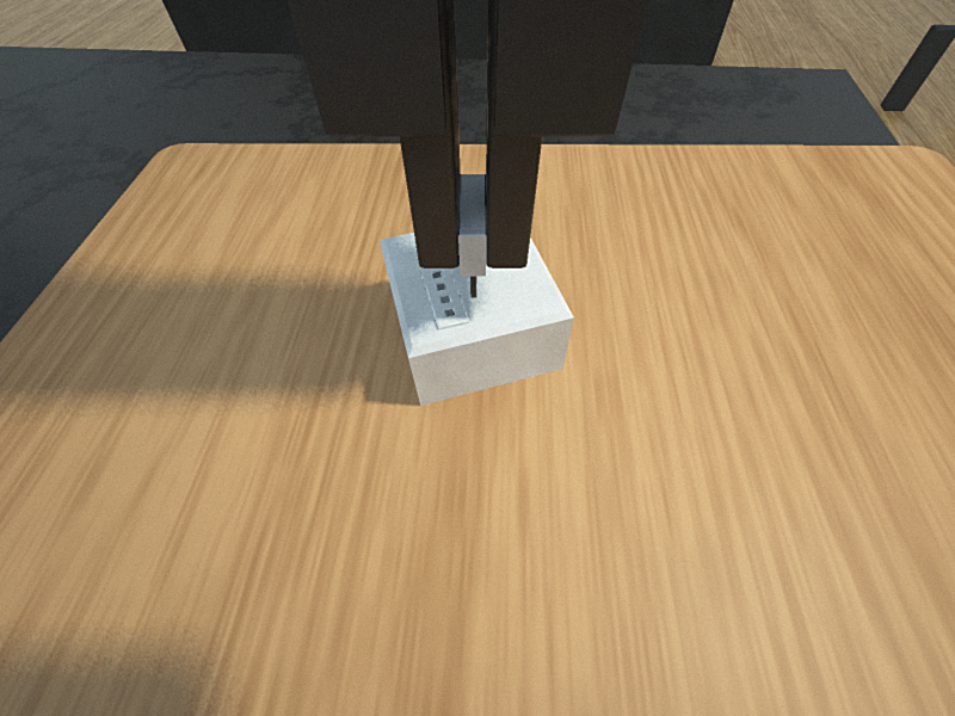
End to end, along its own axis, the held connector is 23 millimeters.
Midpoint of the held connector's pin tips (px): (473, 274)
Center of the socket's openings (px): (443, 292)
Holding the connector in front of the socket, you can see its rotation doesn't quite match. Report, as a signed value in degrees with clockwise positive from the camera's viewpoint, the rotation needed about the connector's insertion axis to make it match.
-16 degrees
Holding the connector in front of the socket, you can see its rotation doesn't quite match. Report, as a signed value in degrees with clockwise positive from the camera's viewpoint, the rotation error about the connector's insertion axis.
+16 degrees
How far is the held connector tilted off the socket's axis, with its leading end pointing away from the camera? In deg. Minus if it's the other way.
3
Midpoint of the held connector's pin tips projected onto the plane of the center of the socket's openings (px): (474, 291)
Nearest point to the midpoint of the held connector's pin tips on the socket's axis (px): (441, 275)
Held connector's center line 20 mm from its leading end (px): (473, 214)
